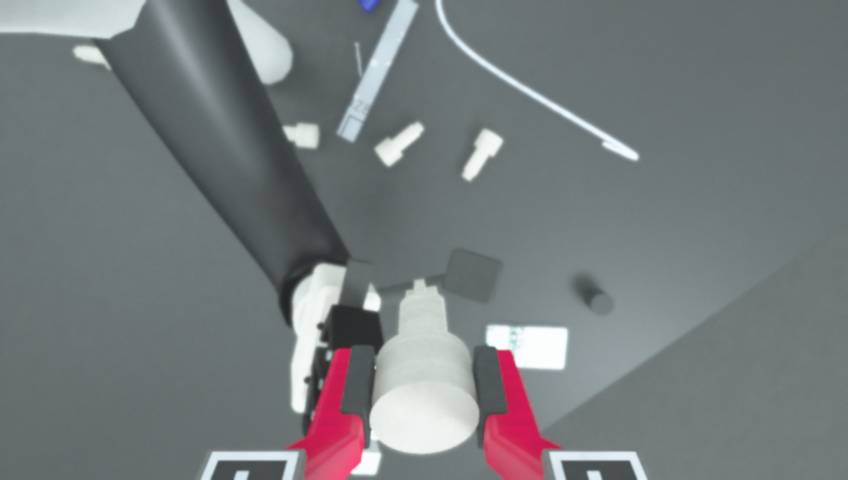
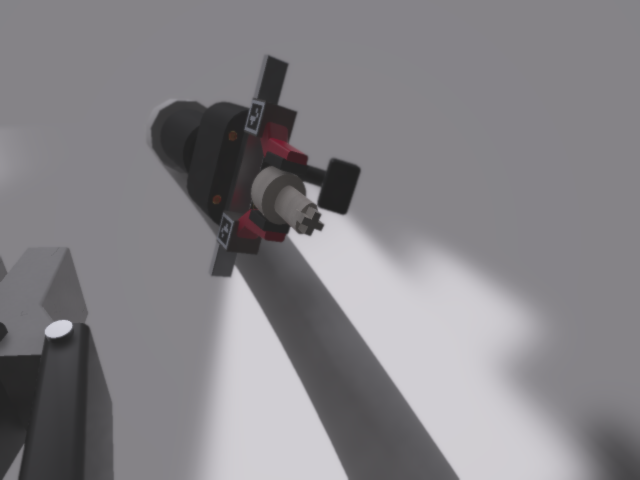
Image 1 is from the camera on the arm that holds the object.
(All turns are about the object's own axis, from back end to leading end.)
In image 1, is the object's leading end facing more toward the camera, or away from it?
Away

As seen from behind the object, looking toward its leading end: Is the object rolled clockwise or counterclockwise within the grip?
Counterclockwise

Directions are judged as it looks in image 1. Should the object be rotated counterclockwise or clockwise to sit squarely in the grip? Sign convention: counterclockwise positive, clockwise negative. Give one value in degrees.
-10
